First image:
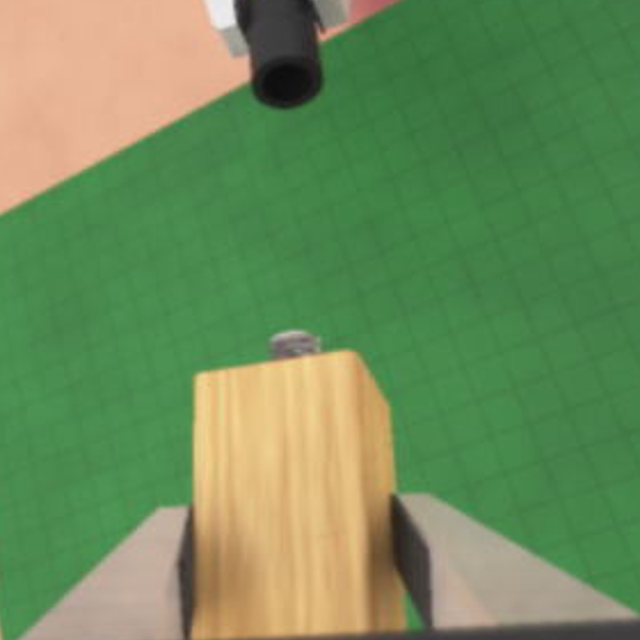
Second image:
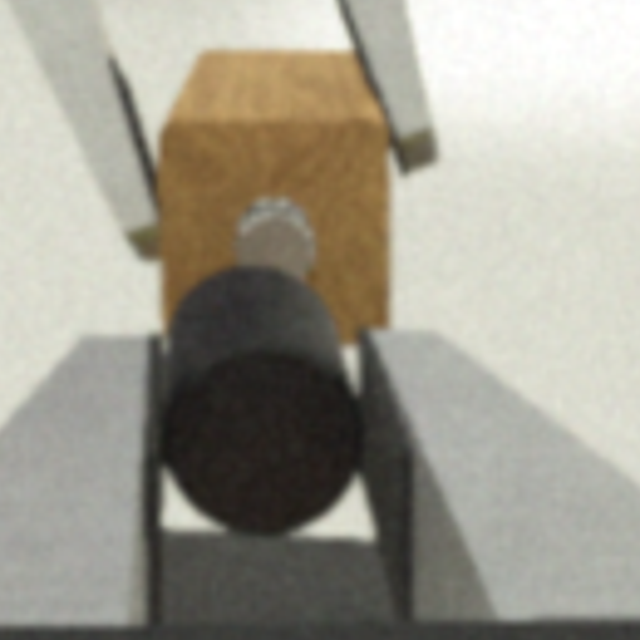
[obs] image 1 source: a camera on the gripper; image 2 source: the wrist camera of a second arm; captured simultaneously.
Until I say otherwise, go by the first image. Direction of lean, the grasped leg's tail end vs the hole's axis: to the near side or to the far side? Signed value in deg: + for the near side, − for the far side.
-2
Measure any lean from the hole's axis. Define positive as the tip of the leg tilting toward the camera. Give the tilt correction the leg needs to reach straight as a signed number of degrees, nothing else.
-2
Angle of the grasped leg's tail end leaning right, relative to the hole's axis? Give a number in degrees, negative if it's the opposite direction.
-3
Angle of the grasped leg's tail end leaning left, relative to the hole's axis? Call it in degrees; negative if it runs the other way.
3
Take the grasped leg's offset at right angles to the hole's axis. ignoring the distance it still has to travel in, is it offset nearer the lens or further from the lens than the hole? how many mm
further from the lens, 7.1 mm
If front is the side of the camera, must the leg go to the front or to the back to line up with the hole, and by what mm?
To the front, 7.1 mm.
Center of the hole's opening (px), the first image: (287, 83)
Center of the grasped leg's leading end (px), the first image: (294, 342)
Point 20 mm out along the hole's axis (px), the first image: (294, 154)
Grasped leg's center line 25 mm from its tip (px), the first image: (298, 467)
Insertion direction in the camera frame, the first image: [-0.04, -0.88, 0.48]
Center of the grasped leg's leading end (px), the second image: (274, 252)
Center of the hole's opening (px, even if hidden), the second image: (251, 350)
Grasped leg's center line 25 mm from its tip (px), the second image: (275, 212)
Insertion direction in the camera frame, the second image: [-0.02, 0.11, -0.99]
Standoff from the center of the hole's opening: 60.3 mm
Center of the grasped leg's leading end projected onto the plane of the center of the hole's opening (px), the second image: (308, 413)
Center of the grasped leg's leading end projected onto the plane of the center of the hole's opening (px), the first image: (273, 108)
